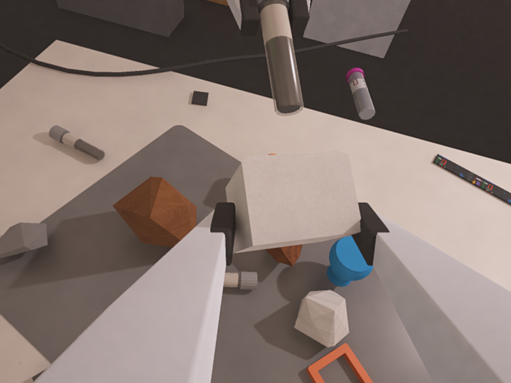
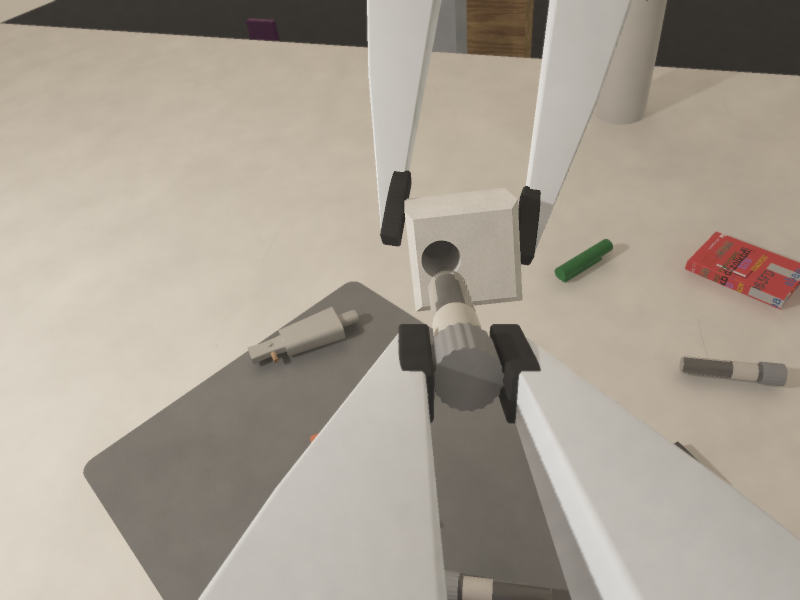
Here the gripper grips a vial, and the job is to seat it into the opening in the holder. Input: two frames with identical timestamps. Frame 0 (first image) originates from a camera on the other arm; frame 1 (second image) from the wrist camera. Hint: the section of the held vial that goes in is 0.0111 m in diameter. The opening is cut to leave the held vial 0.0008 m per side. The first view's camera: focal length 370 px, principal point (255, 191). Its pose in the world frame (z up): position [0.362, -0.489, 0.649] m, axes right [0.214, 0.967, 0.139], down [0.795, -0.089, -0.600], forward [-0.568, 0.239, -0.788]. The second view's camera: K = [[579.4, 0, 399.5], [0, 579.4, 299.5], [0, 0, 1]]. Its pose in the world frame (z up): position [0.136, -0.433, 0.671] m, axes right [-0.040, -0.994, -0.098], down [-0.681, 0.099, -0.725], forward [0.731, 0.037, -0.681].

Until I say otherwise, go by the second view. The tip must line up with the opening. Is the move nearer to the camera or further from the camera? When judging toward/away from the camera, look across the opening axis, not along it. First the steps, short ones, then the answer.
The second view: tip at (447, 287), opening at (441, 259)
The first view: tip at (289, 110), opening at (301, 164)
Let g be the gap along the axis, d the offset away from the second view's camera, and s the offset to the right in the second view
s ≈ -0.2 mm
In the second view it looks 8.2 mm out along the axis: 0.27 g + 0.96 d = 8.2
In the first view it looks 21.0 mm out along the axis: 0.97 g - 0.21 d + 0.12 s = 21.0
Solving: g = 22.2 mm, d = 2.3 mm
Answer: nearer

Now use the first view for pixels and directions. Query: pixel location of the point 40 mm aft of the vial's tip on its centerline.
(274, 19)

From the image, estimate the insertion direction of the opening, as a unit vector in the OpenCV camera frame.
[0.14, 0.97, -0.19]

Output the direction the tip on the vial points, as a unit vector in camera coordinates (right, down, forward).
[0.13, 0.97, -0.20]

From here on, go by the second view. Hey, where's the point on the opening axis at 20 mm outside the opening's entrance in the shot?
(445, 277)

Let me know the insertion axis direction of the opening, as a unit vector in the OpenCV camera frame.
[0.00, -0.32, 0.95]

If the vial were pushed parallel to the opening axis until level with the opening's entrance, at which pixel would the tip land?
(442, 267)

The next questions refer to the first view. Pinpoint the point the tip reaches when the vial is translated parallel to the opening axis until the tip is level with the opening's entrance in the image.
(298, 166)
